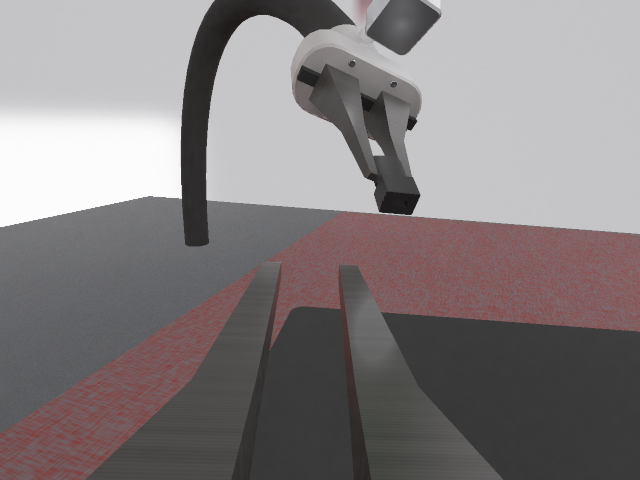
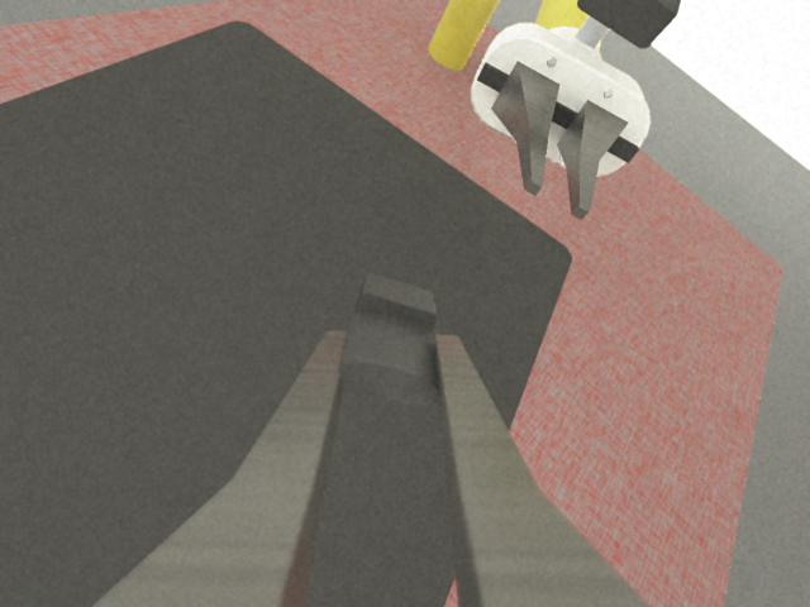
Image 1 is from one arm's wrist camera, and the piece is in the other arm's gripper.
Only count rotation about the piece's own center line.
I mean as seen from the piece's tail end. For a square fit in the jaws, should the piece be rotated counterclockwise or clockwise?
Counterclockwise
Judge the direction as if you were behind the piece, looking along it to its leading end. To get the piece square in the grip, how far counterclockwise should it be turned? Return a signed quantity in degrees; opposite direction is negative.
+16
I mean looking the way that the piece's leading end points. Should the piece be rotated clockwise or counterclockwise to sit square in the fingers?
Counterclockwise
